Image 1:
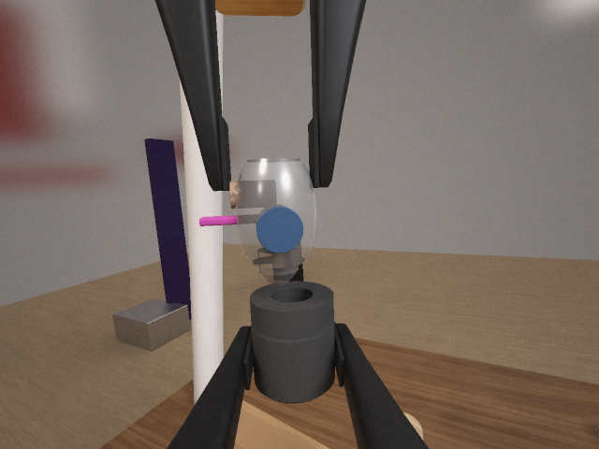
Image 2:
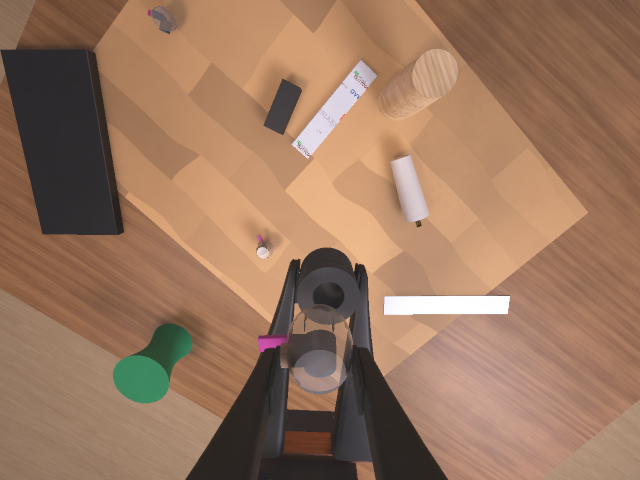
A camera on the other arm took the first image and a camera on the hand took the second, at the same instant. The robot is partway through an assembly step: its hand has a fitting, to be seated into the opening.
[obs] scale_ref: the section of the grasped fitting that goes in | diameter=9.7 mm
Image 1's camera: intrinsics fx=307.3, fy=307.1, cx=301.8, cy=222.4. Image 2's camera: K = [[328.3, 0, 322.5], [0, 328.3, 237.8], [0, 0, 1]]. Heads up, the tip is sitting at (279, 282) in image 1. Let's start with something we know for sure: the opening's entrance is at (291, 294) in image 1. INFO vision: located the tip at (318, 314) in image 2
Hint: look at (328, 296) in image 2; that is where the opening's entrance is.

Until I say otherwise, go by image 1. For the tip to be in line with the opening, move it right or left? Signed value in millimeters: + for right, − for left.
3.1
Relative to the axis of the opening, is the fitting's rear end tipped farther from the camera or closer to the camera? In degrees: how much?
0°
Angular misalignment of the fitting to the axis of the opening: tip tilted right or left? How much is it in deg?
0°
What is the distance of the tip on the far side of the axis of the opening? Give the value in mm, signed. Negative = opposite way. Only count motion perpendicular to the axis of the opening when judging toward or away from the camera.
-4.4
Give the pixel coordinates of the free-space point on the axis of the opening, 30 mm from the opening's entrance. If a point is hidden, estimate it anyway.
(287, 179)
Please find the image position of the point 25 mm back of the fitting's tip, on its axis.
(274, 180)
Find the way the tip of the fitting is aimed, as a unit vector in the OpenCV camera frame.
[0.03, 0.99, 0.13]
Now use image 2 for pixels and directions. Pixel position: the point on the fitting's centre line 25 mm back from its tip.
(319, 360)
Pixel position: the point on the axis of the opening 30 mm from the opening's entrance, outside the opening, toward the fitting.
(332, 347)
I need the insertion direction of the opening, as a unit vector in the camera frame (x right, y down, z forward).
[-0.02, -0.27, 0.96]
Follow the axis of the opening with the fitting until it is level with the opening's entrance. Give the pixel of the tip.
(318, 307)
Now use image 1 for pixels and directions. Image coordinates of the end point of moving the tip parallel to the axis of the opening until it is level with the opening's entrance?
(280, 301)
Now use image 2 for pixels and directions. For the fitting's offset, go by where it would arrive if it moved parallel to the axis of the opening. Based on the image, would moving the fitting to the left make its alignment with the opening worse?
Yes
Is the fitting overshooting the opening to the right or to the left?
left
